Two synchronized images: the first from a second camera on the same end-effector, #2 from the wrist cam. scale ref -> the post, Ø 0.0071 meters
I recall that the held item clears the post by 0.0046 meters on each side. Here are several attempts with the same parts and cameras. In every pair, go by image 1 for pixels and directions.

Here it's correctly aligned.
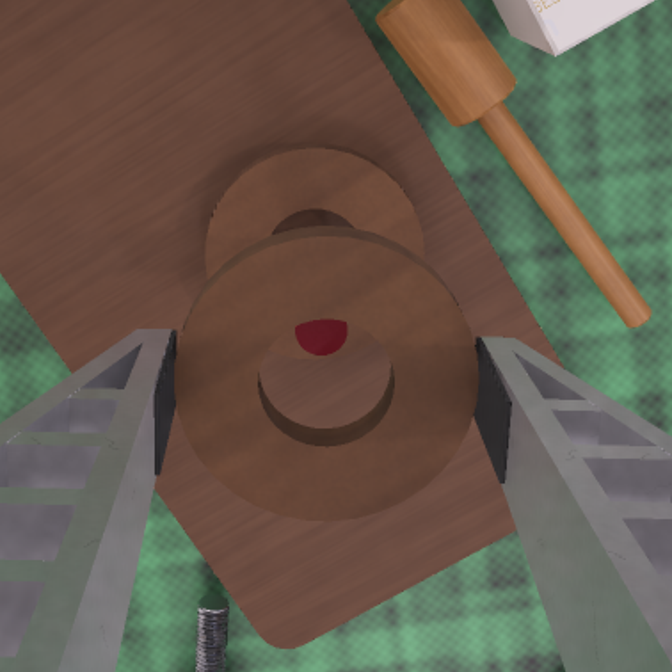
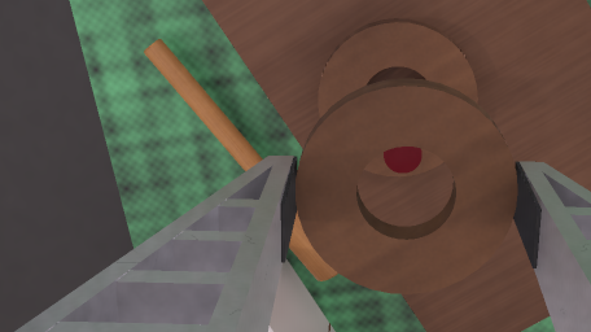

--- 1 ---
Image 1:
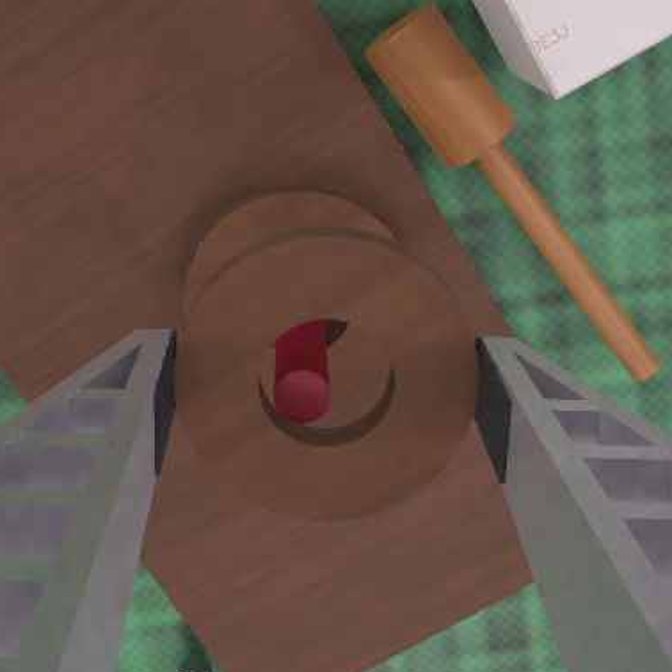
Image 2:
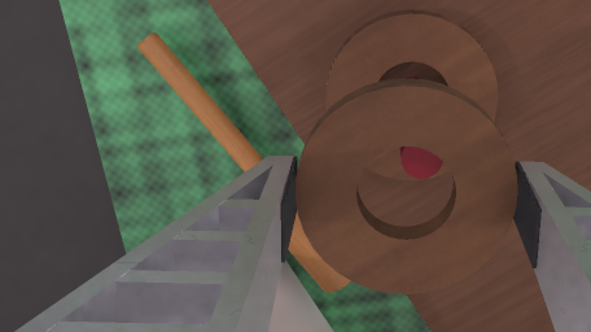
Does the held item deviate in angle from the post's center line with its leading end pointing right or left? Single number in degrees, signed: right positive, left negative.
0
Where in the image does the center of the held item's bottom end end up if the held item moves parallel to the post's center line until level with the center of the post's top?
(324, 367)
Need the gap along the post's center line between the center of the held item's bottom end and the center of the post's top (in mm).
0.3 mm

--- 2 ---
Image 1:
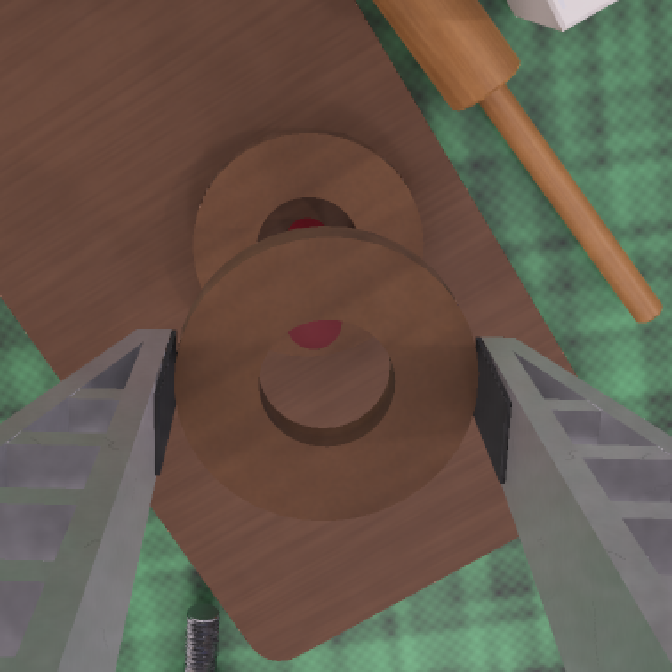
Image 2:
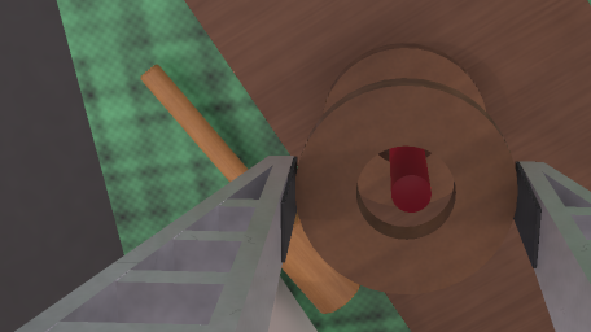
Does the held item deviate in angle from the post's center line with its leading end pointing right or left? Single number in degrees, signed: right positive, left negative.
-1
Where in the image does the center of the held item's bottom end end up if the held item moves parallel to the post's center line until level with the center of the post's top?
(323, 353)
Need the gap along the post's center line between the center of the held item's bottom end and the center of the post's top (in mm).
5.0 mm

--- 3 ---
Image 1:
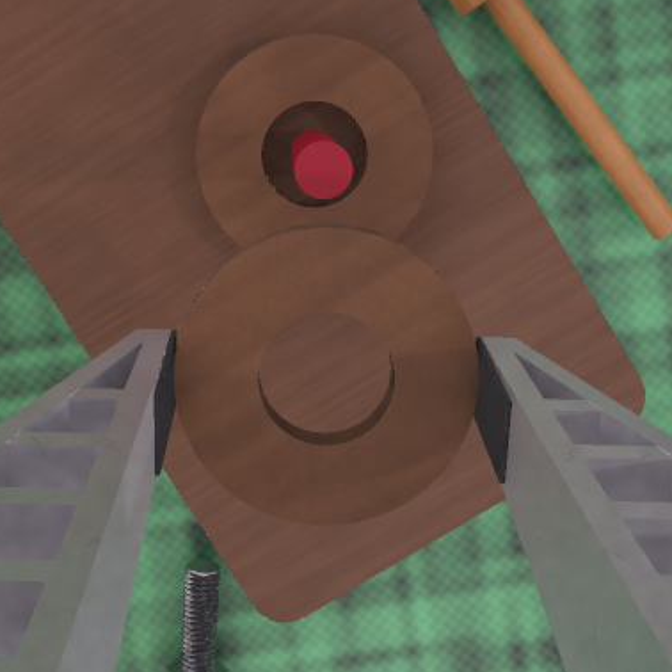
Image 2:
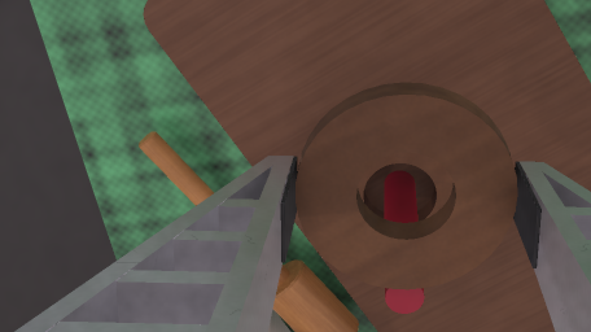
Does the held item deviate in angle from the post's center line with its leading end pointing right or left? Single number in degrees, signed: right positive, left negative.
0
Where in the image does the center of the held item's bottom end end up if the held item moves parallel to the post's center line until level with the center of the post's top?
(324, 367)
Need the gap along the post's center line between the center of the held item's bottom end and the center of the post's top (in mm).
0.9 mm

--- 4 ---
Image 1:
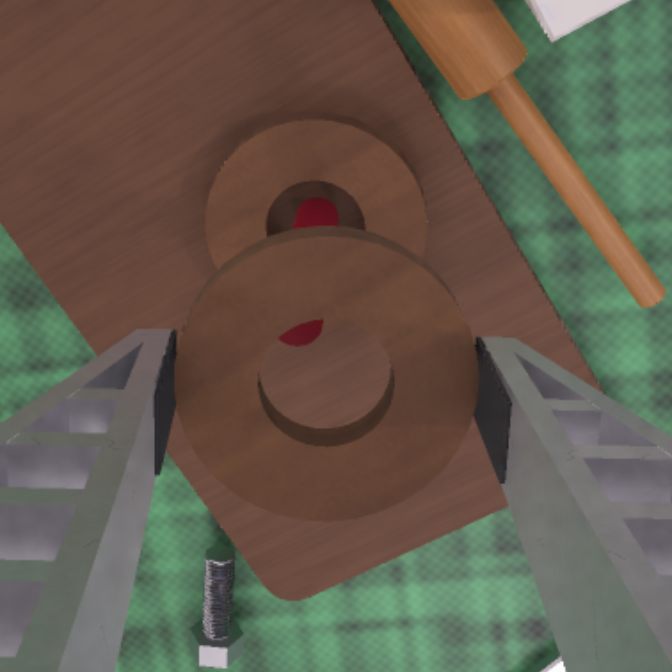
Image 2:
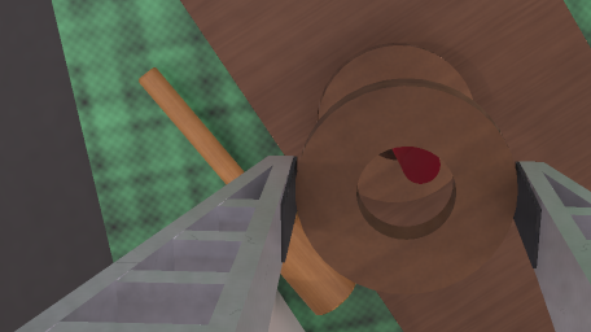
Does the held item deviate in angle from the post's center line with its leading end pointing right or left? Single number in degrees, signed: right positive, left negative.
-4
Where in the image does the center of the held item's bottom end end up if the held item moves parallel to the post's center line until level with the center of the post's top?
(330, 325)
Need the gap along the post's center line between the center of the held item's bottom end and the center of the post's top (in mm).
12.6 mm

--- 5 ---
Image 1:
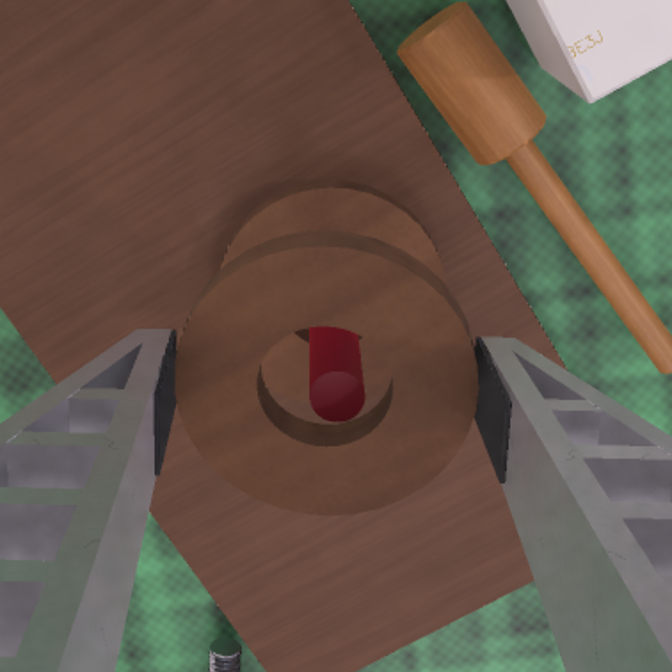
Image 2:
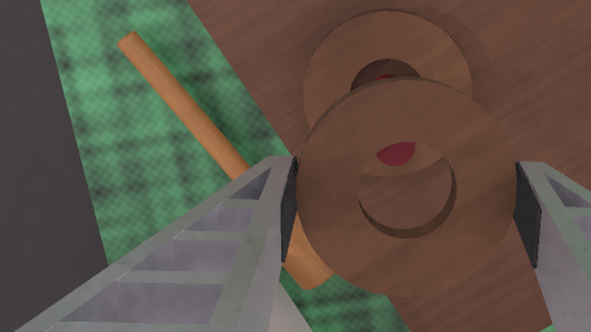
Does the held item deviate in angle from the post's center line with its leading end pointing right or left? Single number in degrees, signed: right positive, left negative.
3
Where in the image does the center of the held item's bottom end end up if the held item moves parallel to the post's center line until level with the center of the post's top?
(326, 357)
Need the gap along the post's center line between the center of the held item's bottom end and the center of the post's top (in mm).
3.2 mm
